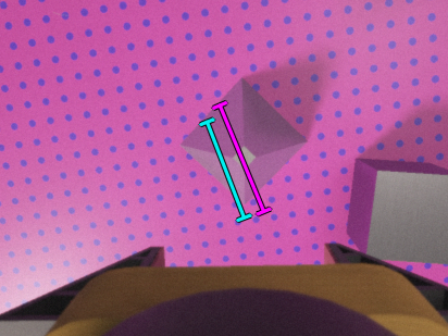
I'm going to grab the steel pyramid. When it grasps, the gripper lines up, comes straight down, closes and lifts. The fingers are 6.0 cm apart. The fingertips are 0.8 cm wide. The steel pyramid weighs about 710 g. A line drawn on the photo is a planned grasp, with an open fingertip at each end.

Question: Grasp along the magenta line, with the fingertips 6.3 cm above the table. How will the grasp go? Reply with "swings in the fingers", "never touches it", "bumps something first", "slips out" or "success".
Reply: slips out
